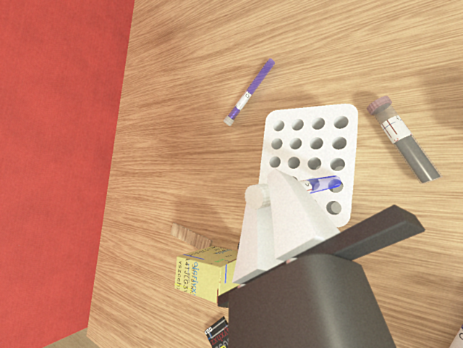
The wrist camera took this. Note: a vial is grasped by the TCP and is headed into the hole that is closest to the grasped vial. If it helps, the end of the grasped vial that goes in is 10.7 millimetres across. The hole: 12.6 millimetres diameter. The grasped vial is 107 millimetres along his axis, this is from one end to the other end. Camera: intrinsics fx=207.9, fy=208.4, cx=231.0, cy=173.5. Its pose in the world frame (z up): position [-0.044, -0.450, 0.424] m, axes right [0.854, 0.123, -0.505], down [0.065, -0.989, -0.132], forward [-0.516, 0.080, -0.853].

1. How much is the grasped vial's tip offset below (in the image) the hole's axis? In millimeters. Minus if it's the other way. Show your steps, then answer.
Tip at x=335, y=181, hole at x=335, y=185
Gap along the axis ≈ 3.1 mm
Pushed straight in, it lands at x=335, y=181
Its miss has a component of 4.2 px up in the image
Scale that way ≈ 1.12 px/mm
Offset = 4.2 / 1.12 = 3.8 mm
Final answer: -3.8

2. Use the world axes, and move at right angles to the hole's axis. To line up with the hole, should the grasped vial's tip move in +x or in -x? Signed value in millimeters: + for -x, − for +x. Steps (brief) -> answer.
Move right ≈ -0.3 mm, along [0.99, 0.14, 0.00]
Move down in the image ≈ 3.8 mm, along [0.14, -0.99, 0.00]
x: -0.3 × 0.99 + 3.8 × 0.14 = 0.2 mm
Final answer: -0.2

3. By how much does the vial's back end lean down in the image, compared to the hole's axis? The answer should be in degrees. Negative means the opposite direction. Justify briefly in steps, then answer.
Tip at x=335, y=181
50 mm back along its center line: x=306, y=186
If it were straight, that would be at x=329, y=173
The difference has a component of 11.2 px down in the image
At about 1.42 px/mm, that's 11.2 / 1.42 = 7.9 mm
Its back end leans asin(7.9 / 50) = 9° that way, so its tip points up in the image
Final answer: +9

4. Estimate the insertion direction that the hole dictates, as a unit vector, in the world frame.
[0.00, 0.00, -1.00]

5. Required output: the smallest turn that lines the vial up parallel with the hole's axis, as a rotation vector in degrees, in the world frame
[-12, 17, 0]

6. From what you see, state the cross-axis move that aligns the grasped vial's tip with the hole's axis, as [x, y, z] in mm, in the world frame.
[0.2, -3.8, 0.0]

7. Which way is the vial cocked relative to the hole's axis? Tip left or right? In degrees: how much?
19° right

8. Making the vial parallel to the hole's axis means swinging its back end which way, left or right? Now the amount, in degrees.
19° right
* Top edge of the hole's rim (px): x=335, y=179
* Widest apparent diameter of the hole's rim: 16 px
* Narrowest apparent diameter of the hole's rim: 14 px
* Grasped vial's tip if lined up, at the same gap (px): x=335, y=185
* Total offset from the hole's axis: 3.8 mm
